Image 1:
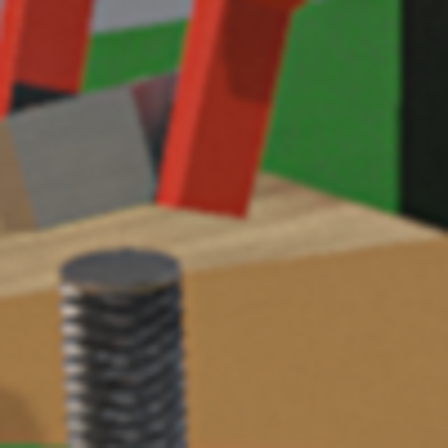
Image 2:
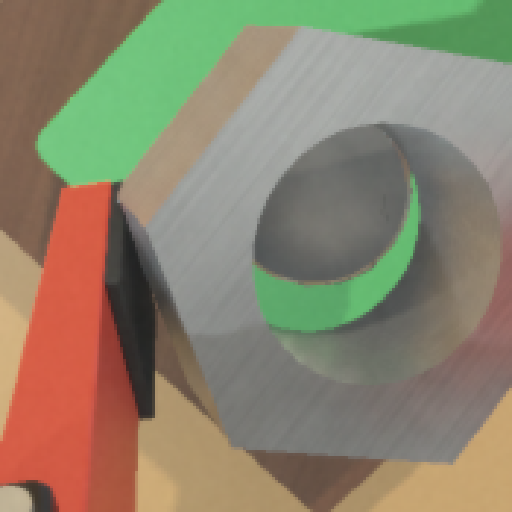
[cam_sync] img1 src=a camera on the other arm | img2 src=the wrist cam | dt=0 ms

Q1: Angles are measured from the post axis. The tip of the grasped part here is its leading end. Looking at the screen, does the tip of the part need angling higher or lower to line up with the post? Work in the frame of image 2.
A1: Higher
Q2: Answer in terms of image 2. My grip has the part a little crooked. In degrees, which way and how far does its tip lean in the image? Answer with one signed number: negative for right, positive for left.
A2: 17.1°
